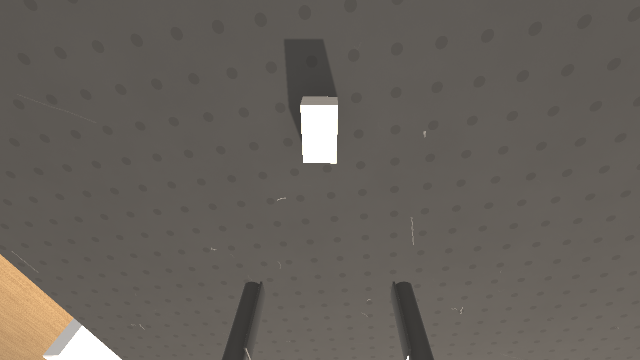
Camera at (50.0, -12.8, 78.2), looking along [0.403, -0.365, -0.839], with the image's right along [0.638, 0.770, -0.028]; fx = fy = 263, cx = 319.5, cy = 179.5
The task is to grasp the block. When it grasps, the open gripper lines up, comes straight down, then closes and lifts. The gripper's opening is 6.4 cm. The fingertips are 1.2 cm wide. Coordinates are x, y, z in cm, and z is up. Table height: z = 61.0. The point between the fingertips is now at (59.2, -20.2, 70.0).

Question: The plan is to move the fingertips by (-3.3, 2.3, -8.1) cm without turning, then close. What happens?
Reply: It's held firmly, and lifts cleanly.

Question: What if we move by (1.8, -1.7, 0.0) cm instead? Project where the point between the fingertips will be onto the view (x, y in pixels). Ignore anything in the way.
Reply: (323, 315)

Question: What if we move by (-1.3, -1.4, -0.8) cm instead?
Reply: (291, 273)
